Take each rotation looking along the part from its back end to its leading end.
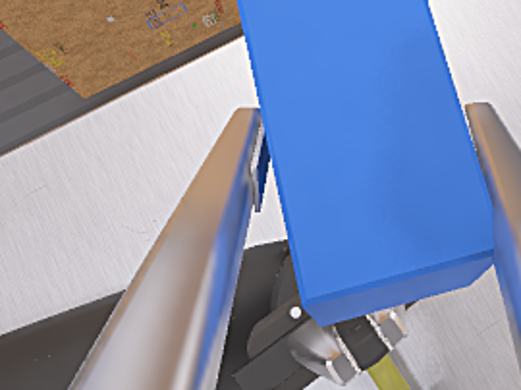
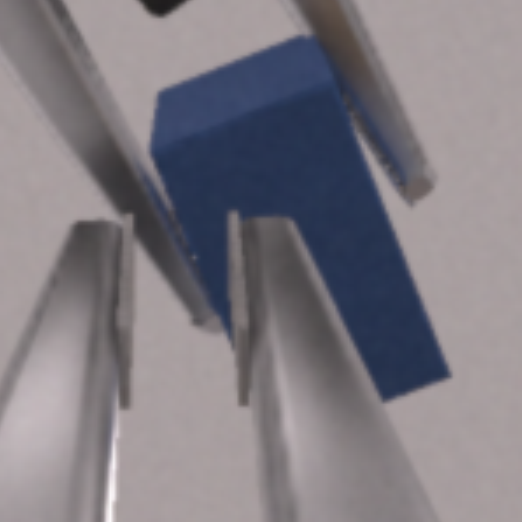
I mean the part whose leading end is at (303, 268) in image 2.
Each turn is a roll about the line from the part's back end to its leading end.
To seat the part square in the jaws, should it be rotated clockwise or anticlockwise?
Clockwise
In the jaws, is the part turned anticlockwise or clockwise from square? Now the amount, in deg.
Anticlockwise, 13°
